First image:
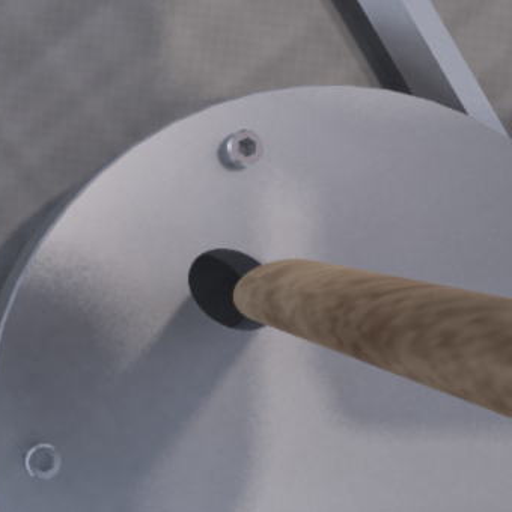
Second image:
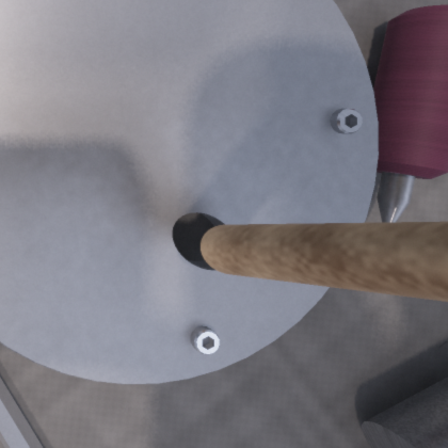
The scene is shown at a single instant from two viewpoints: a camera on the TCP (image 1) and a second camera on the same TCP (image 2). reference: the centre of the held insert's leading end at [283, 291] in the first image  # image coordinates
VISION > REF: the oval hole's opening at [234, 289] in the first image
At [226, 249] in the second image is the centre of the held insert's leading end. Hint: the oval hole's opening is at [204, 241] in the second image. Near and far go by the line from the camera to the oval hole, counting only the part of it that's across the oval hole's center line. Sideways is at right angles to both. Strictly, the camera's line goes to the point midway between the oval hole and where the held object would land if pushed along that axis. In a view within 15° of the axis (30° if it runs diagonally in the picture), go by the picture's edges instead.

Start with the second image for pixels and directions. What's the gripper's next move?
Swing the held insert's back end 18° down in the image and 3° closer to the camera, pivoting on its leading end. Turn it 33° clockwise, as seen from its back end. Shift the held insert 1.0 mm farther from the camera. Then slide it straight in.
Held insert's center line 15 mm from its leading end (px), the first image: [384, 319]
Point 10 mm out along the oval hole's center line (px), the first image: [300, 284]
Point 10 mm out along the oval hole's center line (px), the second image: [244, 258]
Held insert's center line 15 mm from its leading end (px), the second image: [315, 253]
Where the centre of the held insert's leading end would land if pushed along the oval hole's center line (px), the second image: [201, 238]
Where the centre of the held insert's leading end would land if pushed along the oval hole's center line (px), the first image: [239, 294]
